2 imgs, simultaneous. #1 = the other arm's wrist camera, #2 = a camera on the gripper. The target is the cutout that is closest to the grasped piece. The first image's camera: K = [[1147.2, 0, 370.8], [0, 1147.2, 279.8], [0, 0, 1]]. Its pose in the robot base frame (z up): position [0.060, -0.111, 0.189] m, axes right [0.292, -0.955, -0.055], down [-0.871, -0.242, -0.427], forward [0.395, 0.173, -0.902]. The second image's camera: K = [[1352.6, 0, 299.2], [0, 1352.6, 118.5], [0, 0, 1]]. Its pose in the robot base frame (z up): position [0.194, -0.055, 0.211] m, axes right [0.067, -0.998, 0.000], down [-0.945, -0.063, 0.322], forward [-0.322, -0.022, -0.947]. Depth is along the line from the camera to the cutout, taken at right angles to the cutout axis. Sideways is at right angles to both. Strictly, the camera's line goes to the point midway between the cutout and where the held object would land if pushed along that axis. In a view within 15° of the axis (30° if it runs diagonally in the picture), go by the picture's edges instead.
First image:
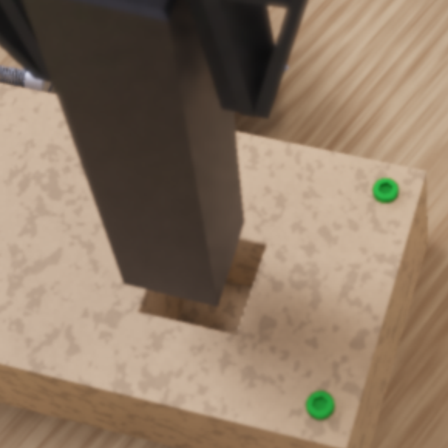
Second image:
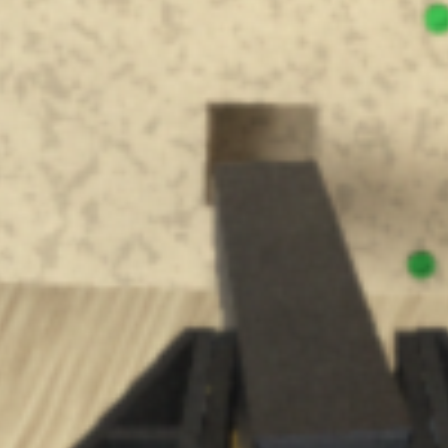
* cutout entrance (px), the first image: (203, 277)
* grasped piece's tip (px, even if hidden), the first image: (185, 254)
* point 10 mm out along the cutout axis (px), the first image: (191, 249)
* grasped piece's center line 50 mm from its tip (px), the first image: (143, 59)
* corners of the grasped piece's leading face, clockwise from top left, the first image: (156, 206), (239, 226), (215, 303), (129, 283)
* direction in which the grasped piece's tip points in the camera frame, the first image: [-0.06, 0.40, 0.91]
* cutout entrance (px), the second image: (262, 156)
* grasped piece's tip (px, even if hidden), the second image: (264, 208)
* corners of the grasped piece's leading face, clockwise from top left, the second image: (216, 166), (311, 162), (311, 249), (218, 253)
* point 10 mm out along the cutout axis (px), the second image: (260, 181)
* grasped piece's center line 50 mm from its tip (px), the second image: (308, 394)
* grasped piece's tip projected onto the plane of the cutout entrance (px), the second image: (266, 173)
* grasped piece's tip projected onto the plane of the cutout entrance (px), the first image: (202, 292)
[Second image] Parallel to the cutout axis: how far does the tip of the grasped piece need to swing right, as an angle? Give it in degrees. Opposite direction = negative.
7
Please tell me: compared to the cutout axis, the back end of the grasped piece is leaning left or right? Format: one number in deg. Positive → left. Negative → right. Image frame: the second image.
-7
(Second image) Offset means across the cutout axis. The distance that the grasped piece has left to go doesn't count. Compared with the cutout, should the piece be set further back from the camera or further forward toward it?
Further forward
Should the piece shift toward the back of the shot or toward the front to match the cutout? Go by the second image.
Toward the front
